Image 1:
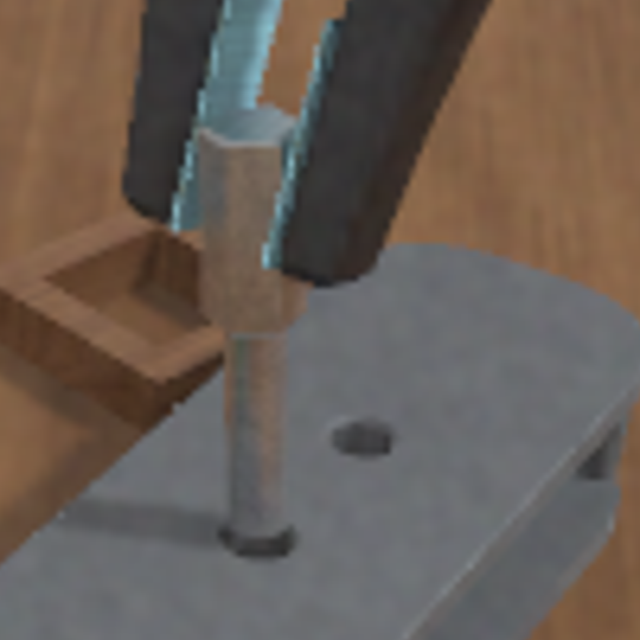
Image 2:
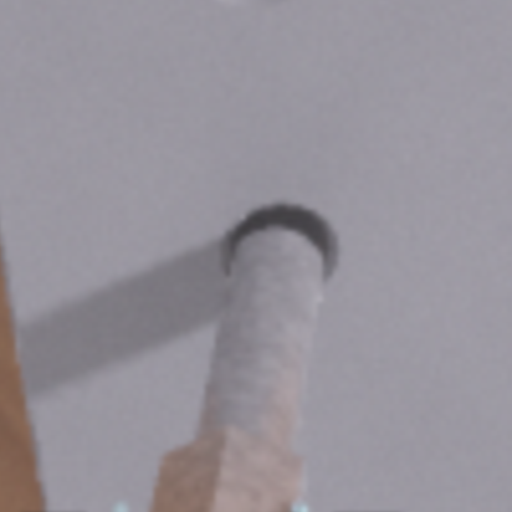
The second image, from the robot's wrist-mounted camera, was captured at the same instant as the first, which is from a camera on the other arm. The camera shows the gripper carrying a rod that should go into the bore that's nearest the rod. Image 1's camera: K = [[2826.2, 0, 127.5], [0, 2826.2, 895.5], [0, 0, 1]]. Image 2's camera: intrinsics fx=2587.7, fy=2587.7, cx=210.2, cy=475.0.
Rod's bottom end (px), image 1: (258, 523)
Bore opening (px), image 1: (258, 536)
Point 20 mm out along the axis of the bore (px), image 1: (279, 362)
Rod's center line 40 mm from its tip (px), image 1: (251, 136)
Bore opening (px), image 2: (279, 252)
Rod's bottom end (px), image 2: (277, 266)
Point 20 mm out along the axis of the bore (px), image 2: (289, 444)
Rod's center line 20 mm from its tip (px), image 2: (241, 459)
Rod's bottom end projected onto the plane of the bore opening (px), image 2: (277, 252)
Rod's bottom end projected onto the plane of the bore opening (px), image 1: (257, 536)

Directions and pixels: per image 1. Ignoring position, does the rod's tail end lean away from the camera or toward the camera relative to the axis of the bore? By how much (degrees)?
Away, 4°

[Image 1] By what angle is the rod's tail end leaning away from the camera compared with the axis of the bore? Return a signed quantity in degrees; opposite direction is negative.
4

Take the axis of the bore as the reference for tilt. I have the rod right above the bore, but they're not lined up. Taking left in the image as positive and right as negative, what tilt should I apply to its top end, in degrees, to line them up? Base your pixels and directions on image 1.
-7°

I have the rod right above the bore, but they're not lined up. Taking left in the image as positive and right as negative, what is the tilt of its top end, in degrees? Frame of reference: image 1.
7°

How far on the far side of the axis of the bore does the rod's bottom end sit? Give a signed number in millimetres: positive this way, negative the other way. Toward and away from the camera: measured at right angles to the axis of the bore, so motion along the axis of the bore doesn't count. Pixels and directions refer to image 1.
0

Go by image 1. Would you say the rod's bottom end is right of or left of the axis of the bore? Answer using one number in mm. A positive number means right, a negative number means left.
0
